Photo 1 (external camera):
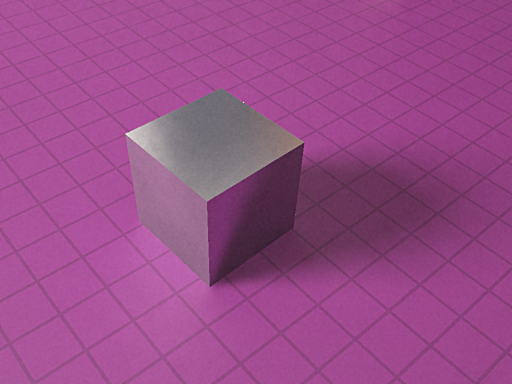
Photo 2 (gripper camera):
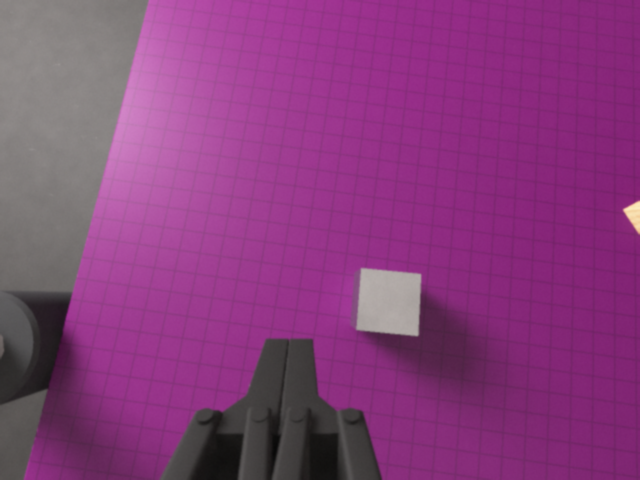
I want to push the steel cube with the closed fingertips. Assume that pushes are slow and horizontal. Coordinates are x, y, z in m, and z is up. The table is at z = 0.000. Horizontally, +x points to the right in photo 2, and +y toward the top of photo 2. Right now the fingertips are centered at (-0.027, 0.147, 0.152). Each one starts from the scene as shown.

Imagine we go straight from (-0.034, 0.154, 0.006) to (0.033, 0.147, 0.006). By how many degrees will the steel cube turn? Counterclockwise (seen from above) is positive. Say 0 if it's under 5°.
41

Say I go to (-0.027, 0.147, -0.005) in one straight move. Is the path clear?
No

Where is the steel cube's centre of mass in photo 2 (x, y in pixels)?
(383, 301)

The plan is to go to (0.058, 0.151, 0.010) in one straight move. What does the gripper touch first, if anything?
The steel cube

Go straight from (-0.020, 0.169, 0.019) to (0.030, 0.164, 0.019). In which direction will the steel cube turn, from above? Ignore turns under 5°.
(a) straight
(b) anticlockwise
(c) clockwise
b

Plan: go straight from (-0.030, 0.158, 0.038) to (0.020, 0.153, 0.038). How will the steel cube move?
It slides, and turns counterclockwise by about 20° (seen from above).

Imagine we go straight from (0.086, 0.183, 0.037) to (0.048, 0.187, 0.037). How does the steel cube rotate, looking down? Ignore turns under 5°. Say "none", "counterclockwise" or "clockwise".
counterclockwise

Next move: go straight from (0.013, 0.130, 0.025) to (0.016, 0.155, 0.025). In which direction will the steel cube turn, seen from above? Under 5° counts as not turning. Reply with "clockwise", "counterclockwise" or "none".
clockwise
